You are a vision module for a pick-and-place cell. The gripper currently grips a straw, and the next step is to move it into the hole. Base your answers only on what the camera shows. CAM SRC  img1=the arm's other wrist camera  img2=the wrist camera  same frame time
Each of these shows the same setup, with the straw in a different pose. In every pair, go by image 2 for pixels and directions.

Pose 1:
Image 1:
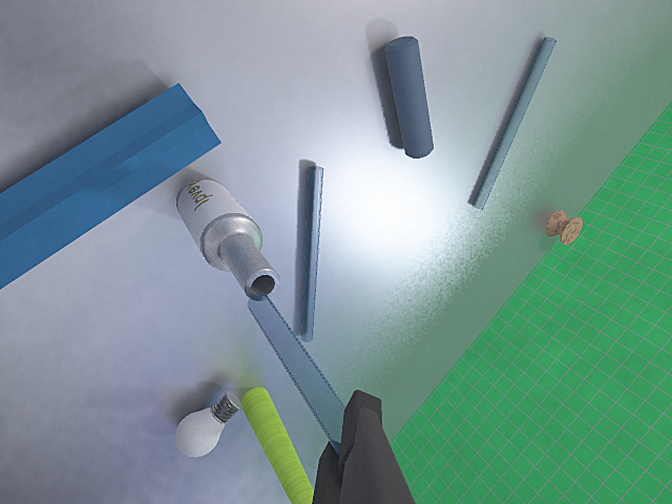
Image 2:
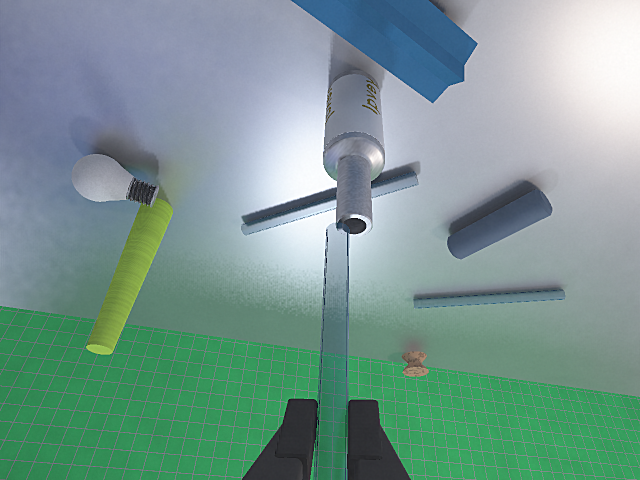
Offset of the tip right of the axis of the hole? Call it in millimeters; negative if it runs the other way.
-6
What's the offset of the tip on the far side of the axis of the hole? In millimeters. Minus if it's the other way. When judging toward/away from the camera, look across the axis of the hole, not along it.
0
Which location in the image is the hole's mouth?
(354, 226)
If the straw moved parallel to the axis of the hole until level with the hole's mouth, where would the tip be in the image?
(337, 225)

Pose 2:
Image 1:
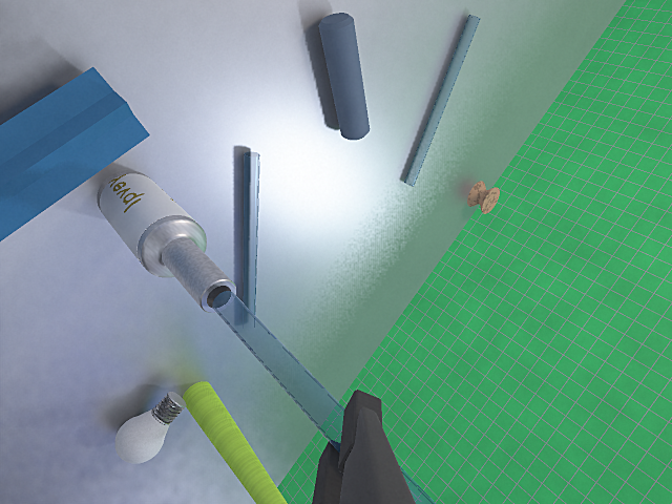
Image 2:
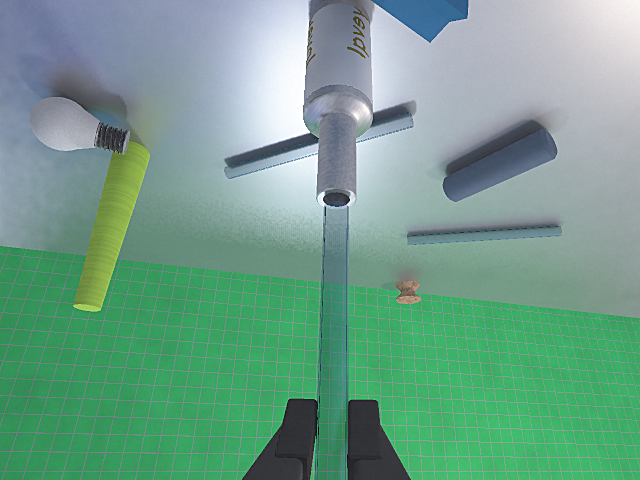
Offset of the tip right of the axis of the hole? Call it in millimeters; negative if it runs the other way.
0
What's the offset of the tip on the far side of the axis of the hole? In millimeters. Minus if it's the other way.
0
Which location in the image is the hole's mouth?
(336, 199)
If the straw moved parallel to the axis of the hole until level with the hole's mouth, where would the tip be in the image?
(336, 200)

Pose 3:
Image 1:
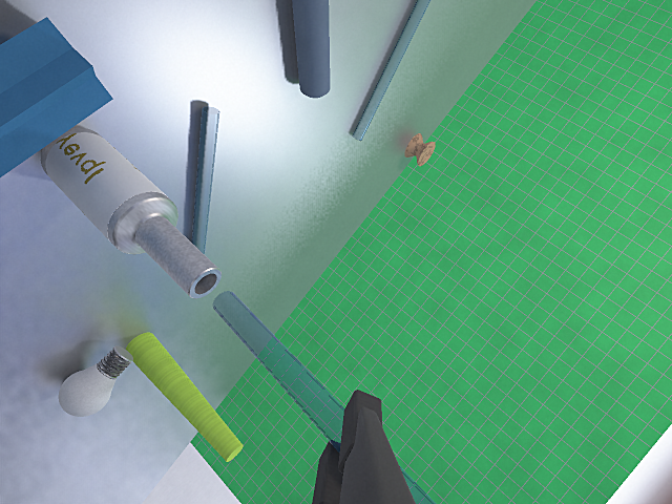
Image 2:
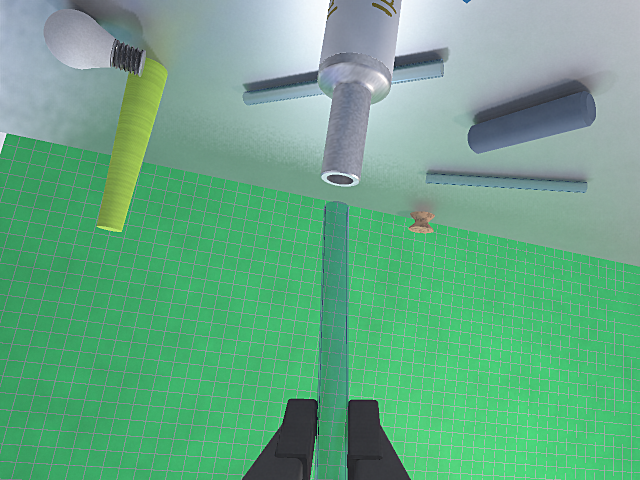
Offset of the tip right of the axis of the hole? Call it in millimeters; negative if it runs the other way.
0
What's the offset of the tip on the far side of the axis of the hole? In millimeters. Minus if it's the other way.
0
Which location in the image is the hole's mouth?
(340, 179)
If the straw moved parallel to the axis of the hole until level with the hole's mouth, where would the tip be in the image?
(340, 179)

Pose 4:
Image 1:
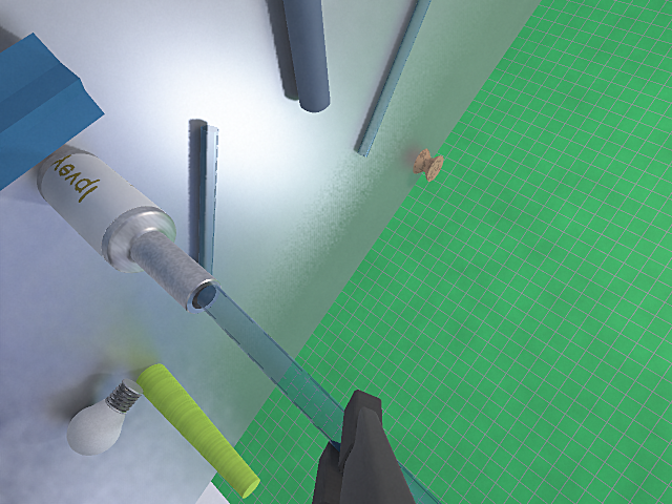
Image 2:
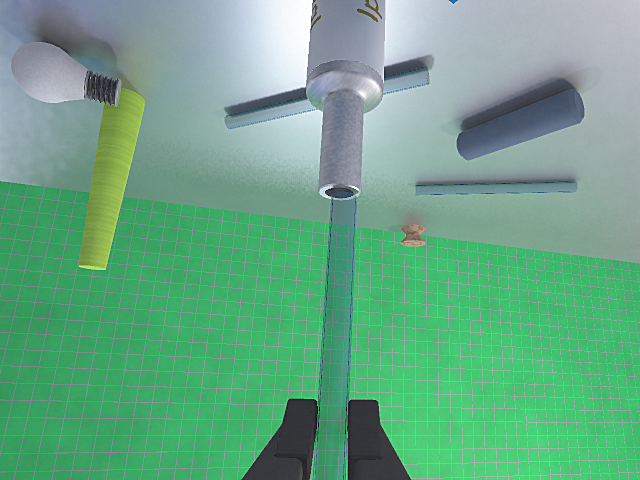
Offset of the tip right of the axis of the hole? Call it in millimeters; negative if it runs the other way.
2
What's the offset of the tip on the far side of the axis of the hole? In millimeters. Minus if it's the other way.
0
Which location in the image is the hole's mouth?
(339, 193)
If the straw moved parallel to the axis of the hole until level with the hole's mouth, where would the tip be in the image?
(344, 193)

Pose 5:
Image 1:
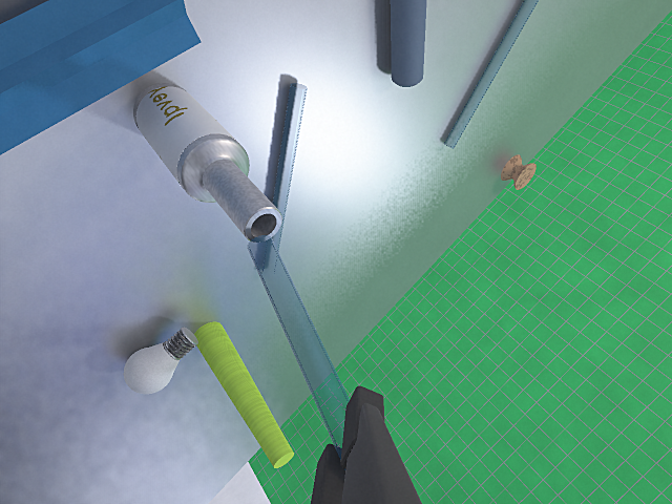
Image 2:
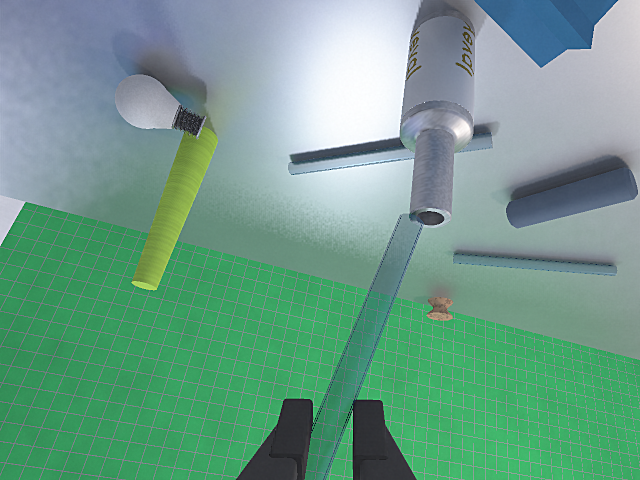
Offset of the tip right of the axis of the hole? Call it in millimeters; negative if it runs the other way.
-6
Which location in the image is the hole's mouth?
(429, 218)
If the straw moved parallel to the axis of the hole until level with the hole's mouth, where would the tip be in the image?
(411, 217)
